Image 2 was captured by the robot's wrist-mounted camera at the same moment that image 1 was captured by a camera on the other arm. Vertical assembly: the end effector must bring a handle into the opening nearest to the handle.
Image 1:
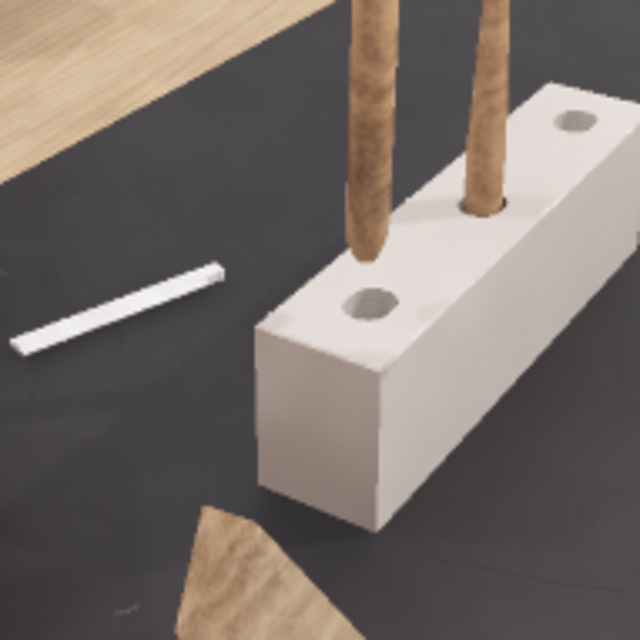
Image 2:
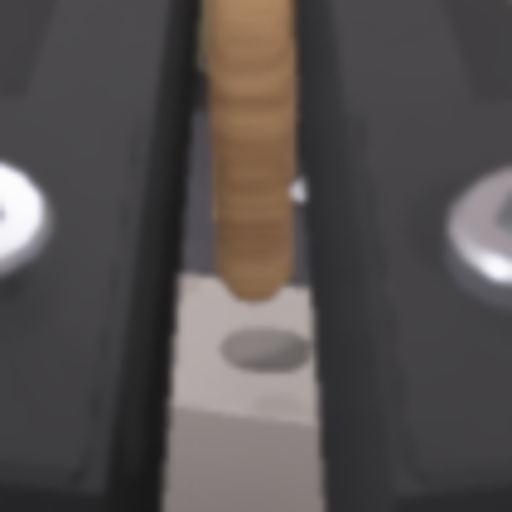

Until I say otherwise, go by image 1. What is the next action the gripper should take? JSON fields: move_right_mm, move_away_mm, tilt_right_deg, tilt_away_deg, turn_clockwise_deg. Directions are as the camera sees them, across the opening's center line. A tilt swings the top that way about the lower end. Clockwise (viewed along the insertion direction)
{"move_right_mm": 0.8, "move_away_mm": 1.4, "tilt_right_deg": -1, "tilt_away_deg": 2, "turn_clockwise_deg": 11}
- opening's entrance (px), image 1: (370, 304)
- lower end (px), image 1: (367, 255)
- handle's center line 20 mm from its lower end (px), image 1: (370, 155)
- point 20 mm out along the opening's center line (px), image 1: (372, 207)
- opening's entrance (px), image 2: (266, 350)
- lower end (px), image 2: (254, 292)
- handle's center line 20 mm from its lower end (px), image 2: (252, 177)
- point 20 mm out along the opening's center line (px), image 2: (269, 245)
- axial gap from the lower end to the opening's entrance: 11.2 mm
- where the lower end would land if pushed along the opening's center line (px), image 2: (253, 348)
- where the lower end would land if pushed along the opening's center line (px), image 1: (365, 308)
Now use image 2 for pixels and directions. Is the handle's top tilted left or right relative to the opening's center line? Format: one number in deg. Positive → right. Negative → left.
-1
